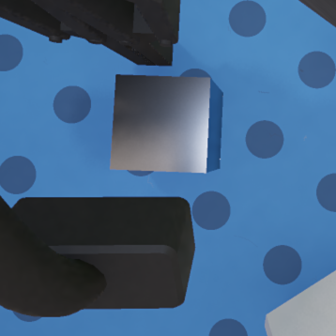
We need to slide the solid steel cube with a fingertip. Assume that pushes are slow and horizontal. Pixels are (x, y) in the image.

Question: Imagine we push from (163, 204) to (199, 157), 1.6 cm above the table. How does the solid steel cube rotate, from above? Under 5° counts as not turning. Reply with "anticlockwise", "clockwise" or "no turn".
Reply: anticlockwise
